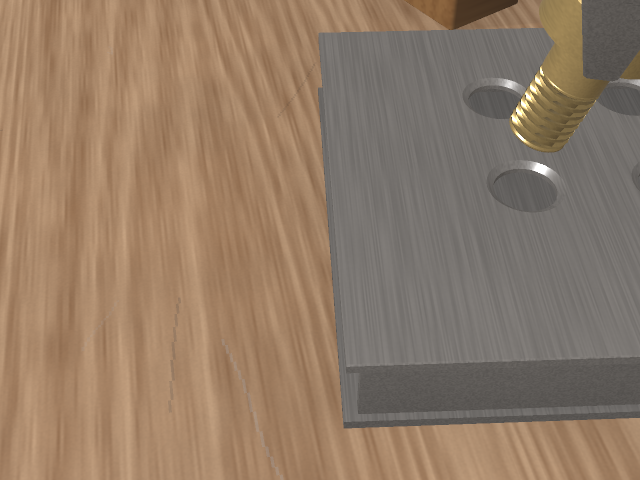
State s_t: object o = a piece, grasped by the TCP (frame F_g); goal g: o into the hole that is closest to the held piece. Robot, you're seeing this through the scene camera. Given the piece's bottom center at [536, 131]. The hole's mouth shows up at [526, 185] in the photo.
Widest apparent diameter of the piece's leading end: 58 px
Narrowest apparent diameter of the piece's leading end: 33 px
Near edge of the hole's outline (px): [521, 205]
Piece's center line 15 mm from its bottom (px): [565, 87]
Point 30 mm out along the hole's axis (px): [547, 92]
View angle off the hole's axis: 50°
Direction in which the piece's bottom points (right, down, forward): [-0.27, 0.62, 0.74]
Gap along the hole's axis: 17.3 mm
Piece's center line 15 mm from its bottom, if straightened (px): [547, 82]
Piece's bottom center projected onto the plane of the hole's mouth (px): [524, 182]
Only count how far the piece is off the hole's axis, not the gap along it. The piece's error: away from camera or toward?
Away from the camera.
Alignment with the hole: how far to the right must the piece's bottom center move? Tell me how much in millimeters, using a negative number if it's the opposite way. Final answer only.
+0.5
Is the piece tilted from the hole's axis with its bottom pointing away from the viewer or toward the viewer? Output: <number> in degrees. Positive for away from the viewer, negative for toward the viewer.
0
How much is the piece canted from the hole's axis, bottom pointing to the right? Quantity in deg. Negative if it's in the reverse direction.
-17
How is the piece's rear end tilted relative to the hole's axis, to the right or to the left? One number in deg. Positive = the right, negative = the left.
+17
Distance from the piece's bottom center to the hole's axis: 1.0 mm
